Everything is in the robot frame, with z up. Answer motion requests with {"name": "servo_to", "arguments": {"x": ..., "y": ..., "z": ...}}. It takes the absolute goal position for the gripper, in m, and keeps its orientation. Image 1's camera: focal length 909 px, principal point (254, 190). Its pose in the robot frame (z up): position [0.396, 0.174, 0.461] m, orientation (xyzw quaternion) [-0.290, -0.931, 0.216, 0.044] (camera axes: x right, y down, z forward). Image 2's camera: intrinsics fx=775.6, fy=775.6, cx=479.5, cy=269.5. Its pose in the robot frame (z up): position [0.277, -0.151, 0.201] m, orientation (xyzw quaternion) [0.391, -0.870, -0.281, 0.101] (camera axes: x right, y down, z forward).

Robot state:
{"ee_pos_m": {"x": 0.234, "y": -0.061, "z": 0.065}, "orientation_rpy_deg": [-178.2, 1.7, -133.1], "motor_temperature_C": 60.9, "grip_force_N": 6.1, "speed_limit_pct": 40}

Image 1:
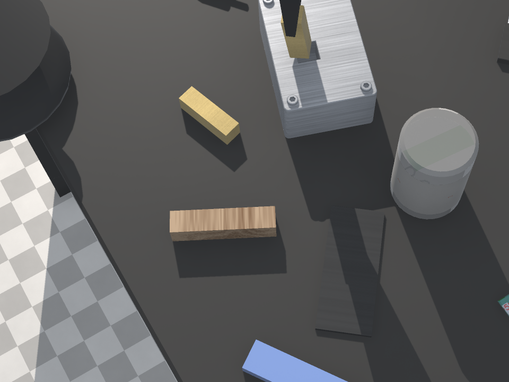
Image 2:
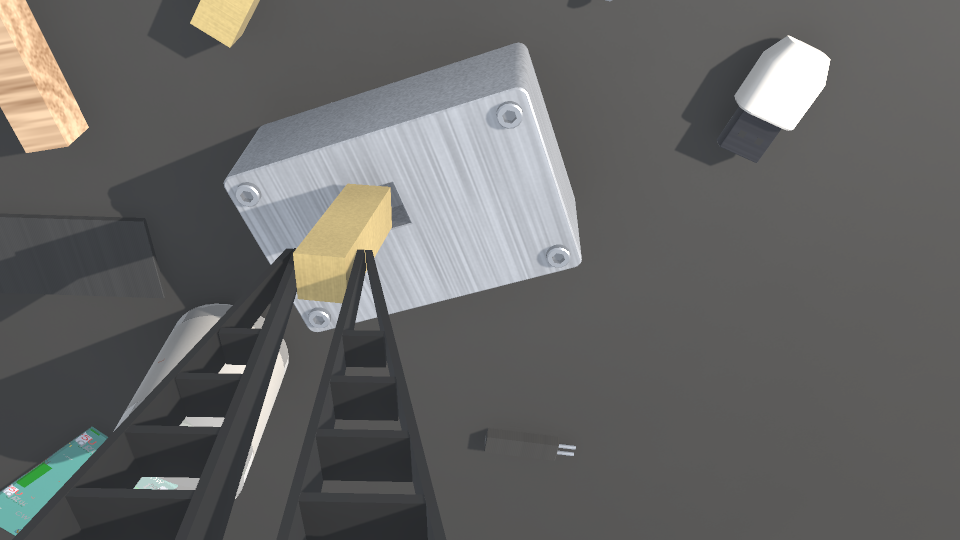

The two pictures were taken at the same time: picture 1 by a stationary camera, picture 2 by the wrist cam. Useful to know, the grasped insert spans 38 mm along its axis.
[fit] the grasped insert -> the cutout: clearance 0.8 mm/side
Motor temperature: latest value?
60.9 C
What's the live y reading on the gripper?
-0.061 m
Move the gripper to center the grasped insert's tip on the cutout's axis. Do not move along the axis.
{"name": "servo_to", "arguments": {"x": 0.230, "y": -0.060, "z": 0.065}}
